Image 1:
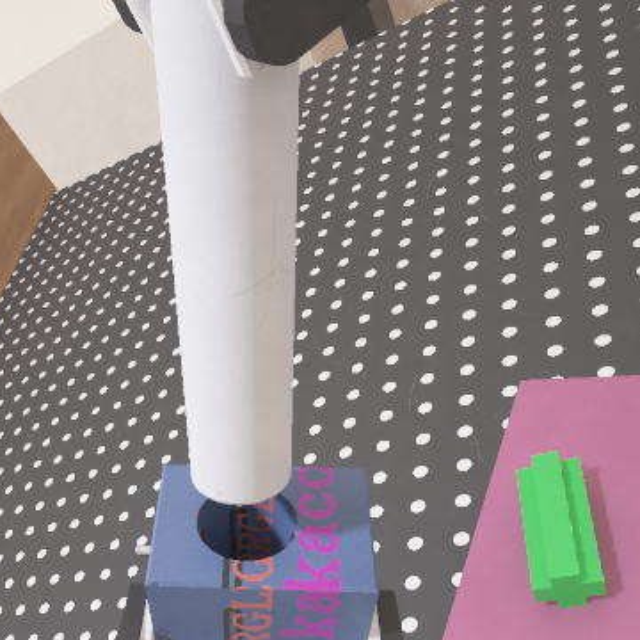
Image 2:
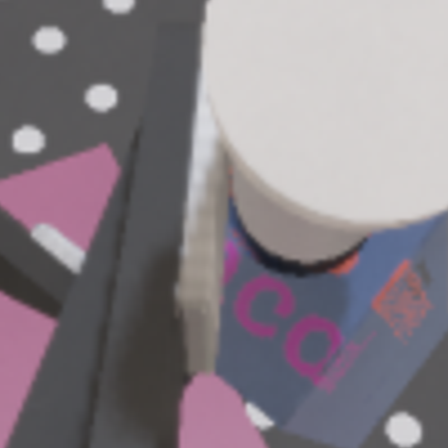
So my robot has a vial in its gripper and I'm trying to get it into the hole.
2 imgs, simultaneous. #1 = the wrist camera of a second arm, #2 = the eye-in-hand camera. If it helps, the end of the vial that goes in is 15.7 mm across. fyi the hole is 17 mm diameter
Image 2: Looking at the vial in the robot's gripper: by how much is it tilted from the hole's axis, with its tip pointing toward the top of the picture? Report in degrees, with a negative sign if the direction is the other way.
5.1
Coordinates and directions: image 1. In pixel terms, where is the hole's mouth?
(247,521)
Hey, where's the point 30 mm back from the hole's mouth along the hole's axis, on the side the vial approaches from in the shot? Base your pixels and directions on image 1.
(247,374)
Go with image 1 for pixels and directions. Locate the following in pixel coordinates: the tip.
(241,478)
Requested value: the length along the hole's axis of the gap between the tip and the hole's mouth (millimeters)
9 mm
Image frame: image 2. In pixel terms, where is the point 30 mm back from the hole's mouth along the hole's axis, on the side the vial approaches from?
(264,148)
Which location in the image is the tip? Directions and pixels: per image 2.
(307,186)
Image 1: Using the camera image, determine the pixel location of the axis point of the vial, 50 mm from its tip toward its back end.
(229,119)
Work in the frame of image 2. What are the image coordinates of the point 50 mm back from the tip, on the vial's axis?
(332,135)
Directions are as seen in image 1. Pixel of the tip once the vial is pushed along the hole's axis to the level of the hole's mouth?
(241,514)
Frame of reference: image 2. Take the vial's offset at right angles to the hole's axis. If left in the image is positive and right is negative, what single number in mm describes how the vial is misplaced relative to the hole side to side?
-2 mm
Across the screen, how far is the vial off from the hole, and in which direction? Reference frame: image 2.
2 mm to the right
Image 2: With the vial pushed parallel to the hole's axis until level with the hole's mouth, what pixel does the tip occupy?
(316,200)
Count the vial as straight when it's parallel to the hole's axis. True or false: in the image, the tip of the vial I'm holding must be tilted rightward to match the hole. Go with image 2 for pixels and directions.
True
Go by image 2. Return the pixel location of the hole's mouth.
(301,199)
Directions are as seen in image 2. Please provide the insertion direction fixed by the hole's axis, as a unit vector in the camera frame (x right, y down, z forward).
[0.16, 0.29, 0.94]
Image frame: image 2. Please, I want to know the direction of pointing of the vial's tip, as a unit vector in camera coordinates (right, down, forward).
[0.01, 0.21, 0.98]
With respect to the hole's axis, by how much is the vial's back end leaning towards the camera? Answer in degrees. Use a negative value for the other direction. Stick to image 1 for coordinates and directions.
-10.1
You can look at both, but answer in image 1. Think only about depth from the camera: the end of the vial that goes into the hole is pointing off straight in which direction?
Toward the camera
